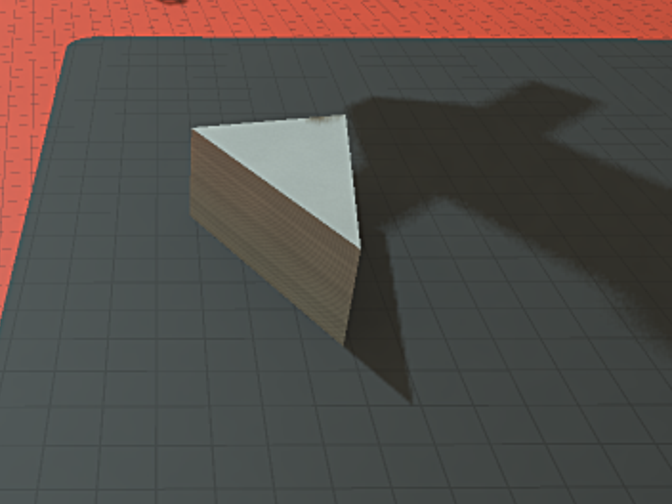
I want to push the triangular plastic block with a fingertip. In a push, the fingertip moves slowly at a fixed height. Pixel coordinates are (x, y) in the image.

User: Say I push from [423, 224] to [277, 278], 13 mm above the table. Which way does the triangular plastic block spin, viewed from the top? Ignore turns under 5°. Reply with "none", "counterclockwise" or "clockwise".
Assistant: clockwise
